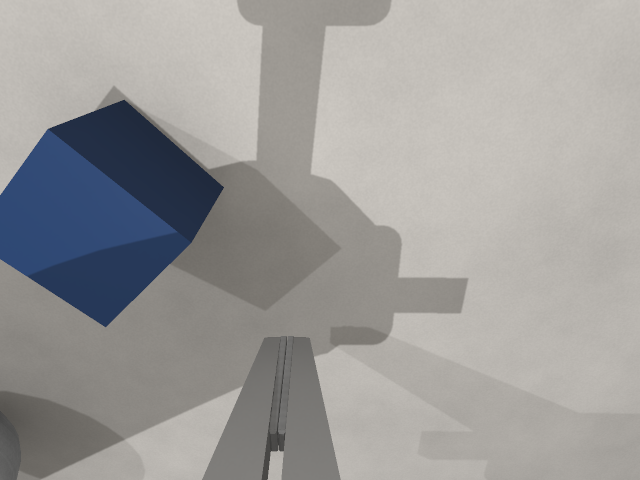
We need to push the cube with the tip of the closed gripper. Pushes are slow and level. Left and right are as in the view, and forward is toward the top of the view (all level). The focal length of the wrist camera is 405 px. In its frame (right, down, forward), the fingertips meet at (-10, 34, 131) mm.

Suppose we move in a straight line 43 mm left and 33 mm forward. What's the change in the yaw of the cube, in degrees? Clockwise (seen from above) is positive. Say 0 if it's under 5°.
26

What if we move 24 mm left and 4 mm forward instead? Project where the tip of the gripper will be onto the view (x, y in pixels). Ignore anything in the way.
(211, 335)
